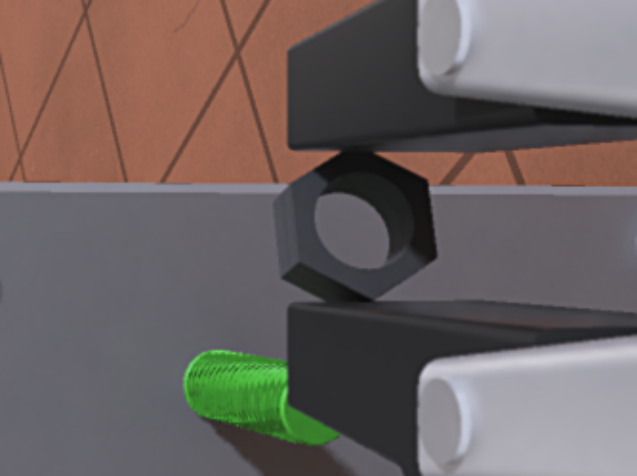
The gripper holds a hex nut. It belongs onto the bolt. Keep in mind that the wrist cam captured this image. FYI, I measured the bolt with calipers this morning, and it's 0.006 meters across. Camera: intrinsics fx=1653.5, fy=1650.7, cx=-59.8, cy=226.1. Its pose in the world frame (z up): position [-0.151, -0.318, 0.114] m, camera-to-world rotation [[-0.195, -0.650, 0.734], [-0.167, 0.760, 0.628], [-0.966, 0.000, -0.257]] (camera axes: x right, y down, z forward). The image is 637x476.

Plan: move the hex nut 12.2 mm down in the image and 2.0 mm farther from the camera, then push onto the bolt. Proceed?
No. Tilt the hex nut's rear end 14 deg down in the image and 13 deg farther from the camera, pivoting on its leading end. Then make that move, and slide it straight on.

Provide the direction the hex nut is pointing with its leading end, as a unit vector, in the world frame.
[0.55, 0.82, -0.18]

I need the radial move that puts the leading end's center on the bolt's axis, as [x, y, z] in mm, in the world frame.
[-8.0, 9.4, -0.4]

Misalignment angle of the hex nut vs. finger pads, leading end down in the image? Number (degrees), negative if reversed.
15

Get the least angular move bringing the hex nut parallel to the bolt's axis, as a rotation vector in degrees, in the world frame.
[7, -8, -15]

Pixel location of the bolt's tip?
(317,407)

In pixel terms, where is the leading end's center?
(341,239)

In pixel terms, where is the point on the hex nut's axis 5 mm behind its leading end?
(363,220)

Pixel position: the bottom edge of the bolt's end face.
(313,446)

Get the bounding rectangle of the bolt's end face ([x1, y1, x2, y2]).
[282, 368, 353, 445]

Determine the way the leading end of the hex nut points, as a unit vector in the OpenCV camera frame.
[-0.07, 0.26, 0.96]

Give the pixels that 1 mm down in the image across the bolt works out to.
13.6

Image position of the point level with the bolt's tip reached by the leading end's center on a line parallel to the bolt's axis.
(312,239)

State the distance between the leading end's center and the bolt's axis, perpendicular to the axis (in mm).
12.4 mm
